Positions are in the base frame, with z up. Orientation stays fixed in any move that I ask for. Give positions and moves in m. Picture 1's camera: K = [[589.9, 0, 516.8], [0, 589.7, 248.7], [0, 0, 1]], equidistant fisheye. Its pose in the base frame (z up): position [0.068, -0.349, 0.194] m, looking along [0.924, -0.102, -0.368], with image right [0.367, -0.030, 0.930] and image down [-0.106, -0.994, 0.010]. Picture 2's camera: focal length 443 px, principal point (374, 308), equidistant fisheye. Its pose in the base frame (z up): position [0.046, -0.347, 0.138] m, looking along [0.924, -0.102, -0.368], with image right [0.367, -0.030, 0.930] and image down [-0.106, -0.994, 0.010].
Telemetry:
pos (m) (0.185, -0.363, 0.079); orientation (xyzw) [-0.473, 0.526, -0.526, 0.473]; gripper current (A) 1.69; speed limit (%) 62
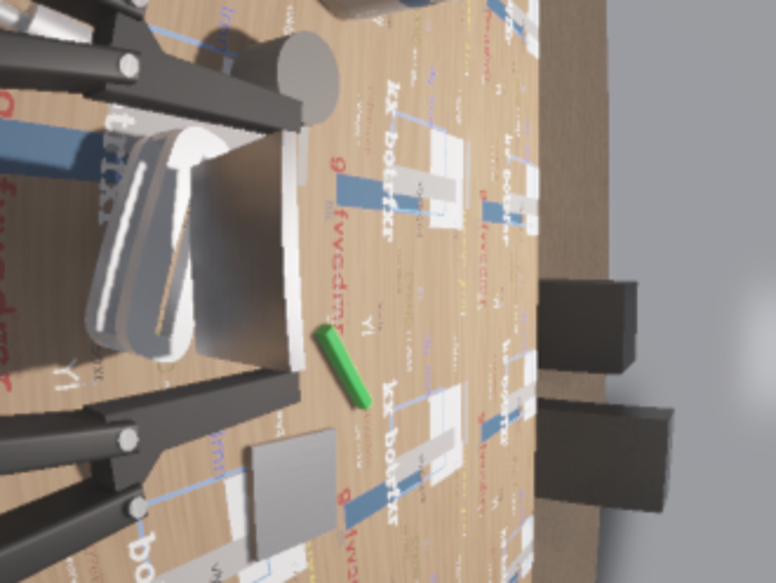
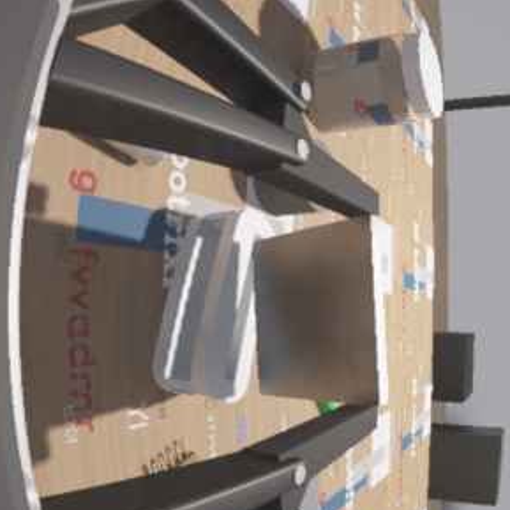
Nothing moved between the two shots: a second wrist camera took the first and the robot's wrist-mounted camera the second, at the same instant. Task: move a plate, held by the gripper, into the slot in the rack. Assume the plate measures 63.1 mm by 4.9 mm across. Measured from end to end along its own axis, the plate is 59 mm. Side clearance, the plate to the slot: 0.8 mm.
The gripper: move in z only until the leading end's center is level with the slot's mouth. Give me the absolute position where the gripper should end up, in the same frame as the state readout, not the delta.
(0.185, -0.363, 0.071)
